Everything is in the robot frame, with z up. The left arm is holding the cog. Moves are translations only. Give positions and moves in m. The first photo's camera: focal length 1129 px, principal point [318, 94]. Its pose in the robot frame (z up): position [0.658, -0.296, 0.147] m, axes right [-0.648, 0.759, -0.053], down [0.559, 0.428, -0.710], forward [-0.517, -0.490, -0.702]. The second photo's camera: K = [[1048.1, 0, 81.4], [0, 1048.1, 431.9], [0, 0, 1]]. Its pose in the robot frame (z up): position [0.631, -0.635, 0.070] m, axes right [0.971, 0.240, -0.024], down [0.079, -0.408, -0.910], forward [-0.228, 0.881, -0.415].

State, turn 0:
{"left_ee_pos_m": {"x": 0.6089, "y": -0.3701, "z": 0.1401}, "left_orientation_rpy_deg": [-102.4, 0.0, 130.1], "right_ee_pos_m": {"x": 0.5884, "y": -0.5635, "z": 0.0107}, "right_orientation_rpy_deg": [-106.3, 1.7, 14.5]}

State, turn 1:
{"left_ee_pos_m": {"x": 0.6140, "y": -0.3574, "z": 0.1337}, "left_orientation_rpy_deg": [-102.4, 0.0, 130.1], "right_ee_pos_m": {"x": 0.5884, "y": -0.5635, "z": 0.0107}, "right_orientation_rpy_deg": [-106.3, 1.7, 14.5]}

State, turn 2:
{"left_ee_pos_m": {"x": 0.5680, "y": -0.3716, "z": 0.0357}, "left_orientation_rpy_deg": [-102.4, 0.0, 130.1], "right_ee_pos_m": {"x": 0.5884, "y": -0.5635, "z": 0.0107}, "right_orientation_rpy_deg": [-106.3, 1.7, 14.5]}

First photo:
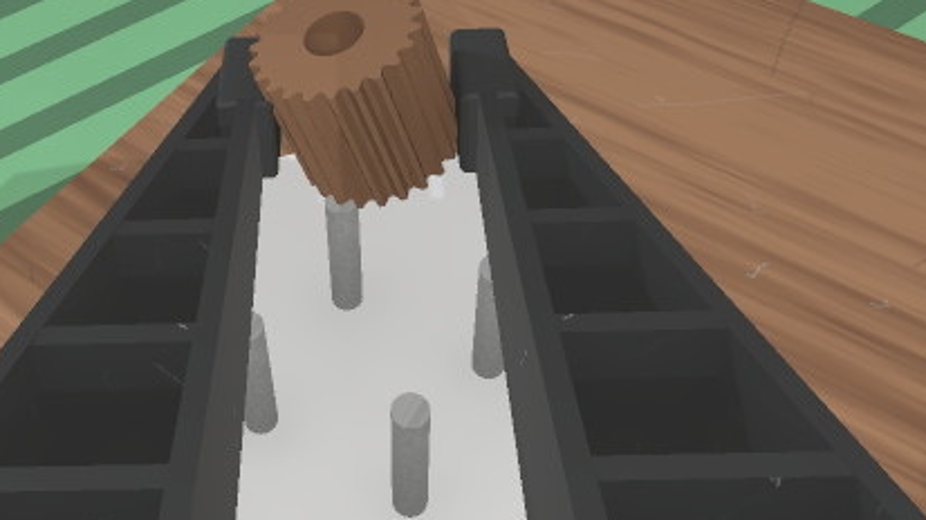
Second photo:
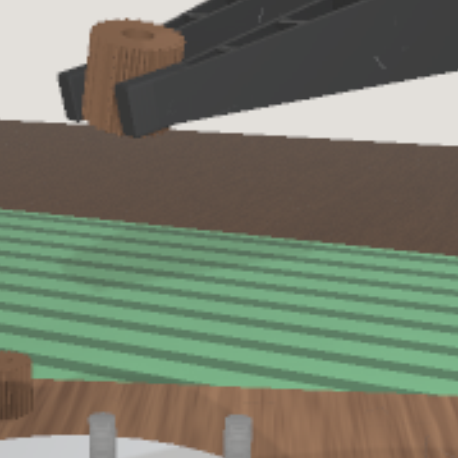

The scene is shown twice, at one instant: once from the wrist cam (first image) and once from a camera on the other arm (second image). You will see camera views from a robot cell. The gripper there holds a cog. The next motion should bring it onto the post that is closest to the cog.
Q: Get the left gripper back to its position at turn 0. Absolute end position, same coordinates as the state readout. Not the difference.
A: {"x": 0.6089, "y": -0.3701, "z": 0.1401}
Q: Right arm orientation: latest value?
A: [-106.3, 1.7, 14.5]
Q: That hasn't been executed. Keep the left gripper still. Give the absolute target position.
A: {"x": 0.5680, "y": -0.3716, "z": 0.0357}
